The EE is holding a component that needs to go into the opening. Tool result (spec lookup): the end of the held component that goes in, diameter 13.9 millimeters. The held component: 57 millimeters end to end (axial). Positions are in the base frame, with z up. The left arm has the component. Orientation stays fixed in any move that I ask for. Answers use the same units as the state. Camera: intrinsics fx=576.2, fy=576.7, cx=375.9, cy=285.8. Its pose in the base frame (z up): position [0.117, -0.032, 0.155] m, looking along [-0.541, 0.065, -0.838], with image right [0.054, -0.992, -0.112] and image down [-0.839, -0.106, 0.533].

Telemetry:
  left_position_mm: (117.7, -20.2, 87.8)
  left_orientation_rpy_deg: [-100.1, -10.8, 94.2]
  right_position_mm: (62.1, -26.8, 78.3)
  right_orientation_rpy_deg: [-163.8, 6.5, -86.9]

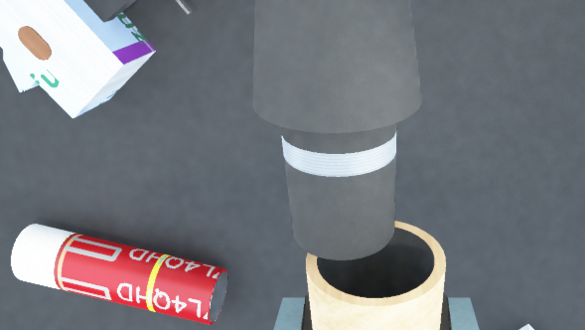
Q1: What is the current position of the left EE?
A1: (117.7, -20.2, 87.8)
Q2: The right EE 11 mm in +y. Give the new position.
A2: (62.1, -15.8, 78.3)
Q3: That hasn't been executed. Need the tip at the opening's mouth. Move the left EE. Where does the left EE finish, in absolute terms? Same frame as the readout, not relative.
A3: (115.9, -25.1, 91.1)
